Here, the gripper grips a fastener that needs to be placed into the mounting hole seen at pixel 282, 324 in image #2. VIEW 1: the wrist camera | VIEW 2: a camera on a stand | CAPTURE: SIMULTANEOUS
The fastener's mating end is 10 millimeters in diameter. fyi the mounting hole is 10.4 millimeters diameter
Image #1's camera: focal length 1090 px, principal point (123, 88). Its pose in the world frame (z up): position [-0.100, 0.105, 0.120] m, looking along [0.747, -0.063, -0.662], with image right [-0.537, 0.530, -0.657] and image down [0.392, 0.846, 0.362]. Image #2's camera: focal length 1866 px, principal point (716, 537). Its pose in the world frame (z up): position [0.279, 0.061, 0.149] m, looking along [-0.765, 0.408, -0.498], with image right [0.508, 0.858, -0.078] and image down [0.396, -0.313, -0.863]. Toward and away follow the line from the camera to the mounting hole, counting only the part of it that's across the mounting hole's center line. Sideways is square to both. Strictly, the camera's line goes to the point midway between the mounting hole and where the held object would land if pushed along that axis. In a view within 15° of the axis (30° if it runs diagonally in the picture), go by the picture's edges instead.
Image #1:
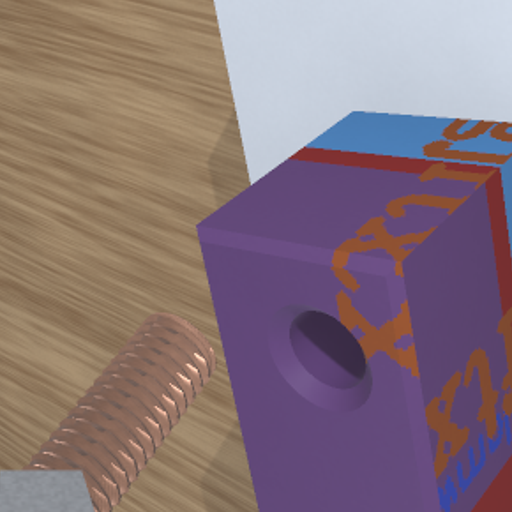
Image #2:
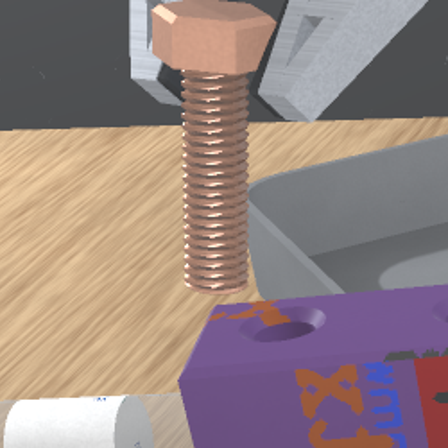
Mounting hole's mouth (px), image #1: (318, 358)
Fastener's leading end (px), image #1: (181, 343)
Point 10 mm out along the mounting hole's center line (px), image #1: (269, 406)
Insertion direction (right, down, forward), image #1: [0.66, -0.36, 0.66]
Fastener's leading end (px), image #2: (216, 285)
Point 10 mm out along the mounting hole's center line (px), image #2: (270, 266)
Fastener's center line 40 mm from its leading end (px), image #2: (214, 25)
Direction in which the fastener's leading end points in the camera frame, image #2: [-0.11, 0.89, 0.44]
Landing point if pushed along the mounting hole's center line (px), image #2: (231, 352)
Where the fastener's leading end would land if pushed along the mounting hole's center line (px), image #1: (240, 294)

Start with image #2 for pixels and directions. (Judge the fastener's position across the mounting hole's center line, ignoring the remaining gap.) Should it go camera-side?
No.

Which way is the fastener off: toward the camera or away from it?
Toward the camera, 8 mm.

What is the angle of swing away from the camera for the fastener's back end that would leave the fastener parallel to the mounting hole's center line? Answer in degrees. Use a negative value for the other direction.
-1

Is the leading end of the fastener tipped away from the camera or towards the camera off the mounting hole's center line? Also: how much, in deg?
Towards, 1°

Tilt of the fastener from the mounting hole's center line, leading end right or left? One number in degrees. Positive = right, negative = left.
-11

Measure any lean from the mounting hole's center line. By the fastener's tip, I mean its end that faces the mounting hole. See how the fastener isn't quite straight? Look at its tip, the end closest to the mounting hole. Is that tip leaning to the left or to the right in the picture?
Left
